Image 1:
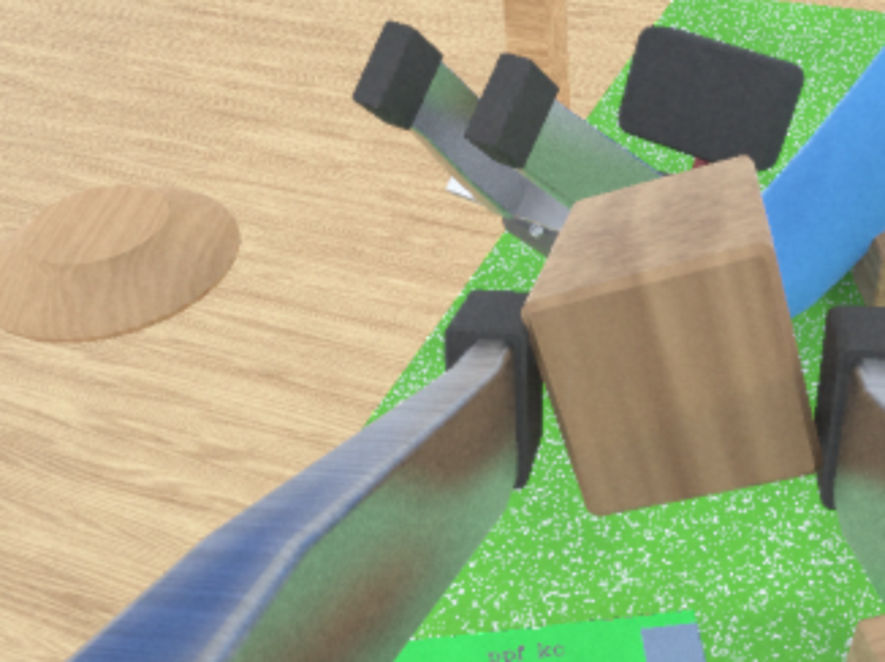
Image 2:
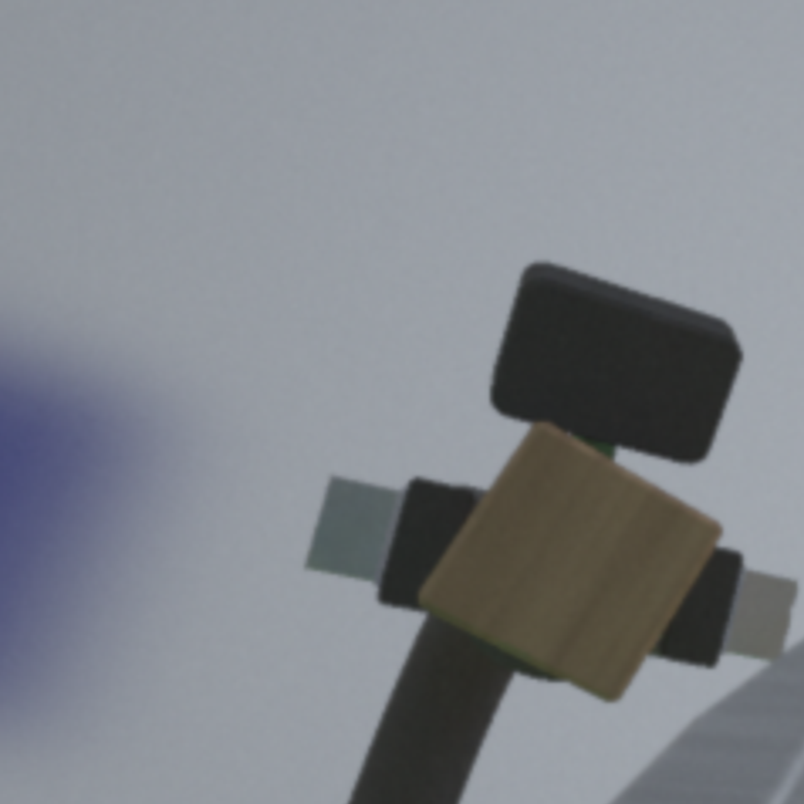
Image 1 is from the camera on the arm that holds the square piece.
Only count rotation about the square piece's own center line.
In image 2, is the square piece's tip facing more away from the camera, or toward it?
toward
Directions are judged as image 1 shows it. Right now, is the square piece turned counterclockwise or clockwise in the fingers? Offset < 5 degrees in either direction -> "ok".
counterclockwise
